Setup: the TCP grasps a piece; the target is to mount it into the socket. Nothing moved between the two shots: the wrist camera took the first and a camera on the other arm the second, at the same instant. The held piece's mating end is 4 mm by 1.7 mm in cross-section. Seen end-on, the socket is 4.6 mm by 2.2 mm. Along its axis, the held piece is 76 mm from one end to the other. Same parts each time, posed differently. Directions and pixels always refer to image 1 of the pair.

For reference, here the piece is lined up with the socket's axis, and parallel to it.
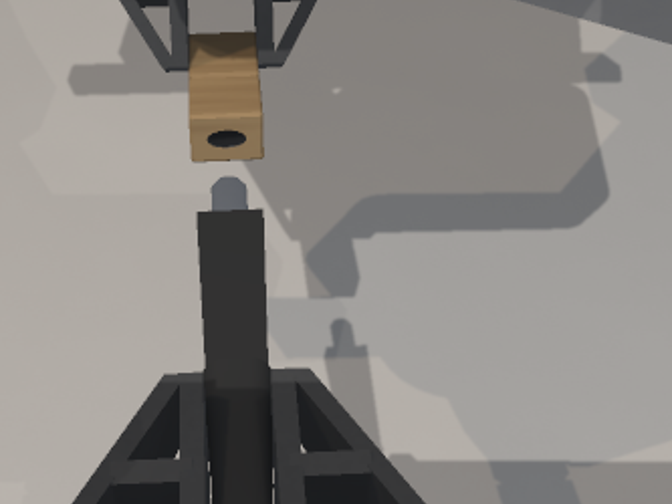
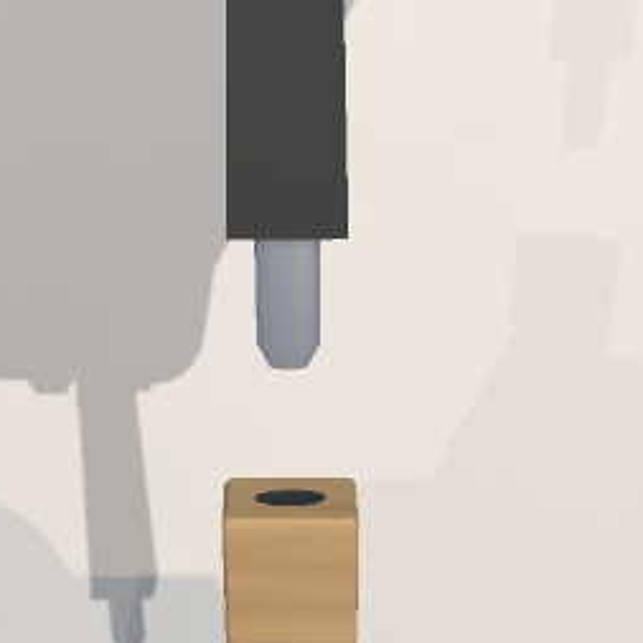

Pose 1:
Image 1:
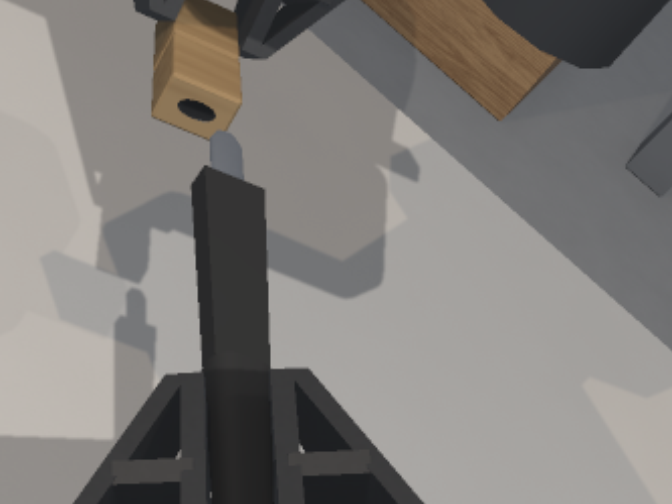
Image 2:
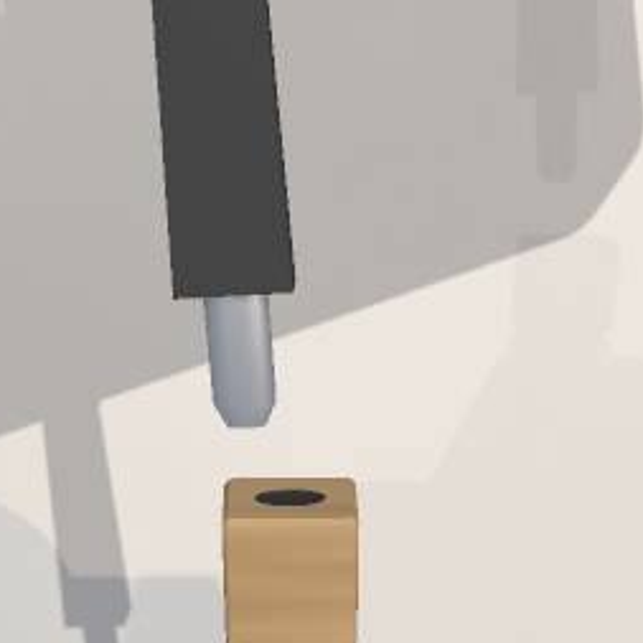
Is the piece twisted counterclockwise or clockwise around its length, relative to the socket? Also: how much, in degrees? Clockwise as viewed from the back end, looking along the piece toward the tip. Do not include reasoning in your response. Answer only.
Clockwise, 2°
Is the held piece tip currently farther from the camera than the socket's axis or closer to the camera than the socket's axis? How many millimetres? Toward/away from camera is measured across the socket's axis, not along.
0 mm
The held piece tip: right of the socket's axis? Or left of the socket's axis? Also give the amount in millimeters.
Right, 3 mm
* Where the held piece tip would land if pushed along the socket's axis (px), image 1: [224, 107]
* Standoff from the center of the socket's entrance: 6 mm
